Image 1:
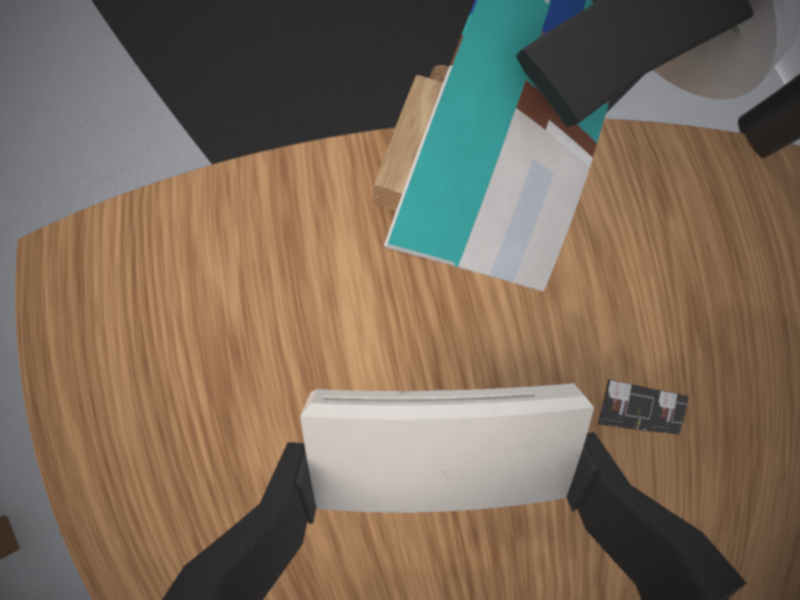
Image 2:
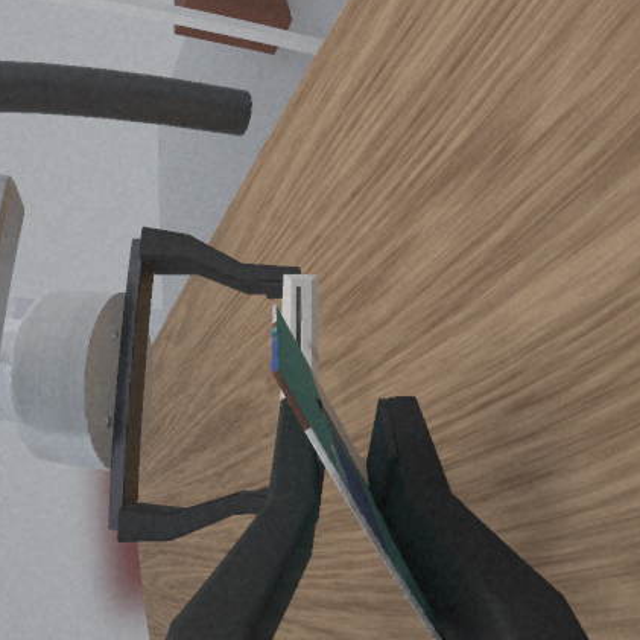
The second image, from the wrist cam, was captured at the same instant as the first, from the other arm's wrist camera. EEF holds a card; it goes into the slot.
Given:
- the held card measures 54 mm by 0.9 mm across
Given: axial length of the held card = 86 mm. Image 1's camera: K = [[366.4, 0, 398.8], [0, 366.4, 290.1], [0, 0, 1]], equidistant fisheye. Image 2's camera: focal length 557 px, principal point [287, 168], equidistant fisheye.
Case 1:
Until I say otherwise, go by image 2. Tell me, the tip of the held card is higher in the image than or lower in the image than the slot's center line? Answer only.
lower
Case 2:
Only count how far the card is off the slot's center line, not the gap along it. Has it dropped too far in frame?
Yes
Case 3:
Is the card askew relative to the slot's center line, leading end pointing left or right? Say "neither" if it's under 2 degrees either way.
neither
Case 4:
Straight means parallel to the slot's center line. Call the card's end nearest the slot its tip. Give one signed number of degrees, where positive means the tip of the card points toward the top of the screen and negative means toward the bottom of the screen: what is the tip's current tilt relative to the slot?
19
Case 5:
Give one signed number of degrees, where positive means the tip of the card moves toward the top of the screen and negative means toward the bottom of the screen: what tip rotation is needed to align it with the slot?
-19
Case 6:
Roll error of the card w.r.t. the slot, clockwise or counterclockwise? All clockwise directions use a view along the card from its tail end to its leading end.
counterclockwise
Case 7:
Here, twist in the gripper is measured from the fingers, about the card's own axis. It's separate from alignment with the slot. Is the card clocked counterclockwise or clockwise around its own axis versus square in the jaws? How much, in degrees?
counterclockwise, 29 degrees
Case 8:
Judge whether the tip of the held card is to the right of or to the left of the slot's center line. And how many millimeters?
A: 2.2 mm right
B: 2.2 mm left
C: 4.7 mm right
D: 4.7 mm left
C
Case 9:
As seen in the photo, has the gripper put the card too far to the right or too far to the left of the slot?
It has put it too far to the right.
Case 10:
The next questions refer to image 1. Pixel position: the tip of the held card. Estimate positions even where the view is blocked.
[480, 273]
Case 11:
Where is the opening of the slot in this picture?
[431, 399]
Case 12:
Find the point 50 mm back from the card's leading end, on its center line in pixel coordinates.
[547, 86]
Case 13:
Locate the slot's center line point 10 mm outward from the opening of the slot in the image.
[432, 364]
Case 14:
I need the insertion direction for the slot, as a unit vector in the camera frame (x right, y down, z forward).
[0.00, 0.97, 0.25]
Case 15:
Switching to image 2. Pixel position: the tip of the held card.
[321, 389]
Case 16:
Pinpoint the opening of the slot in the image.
[298, 365]
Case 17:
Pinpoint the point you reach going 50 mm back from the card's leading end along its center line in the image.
[343, 452]
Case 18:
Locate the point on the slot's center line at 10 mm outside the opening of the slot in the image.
[299, 360]
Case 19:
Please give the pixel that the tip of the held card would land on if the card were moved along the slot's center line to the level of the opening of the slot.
[313, 398]
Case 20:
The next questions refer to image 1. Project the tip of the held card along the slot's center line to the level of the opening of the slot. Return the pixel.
[471, 388]
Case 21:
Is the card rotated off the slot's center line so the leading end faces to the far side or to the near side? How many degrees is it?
near side, 4 degrees
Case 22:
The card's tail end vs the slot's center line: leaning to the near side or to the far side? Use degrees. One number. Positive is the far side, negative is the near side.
4
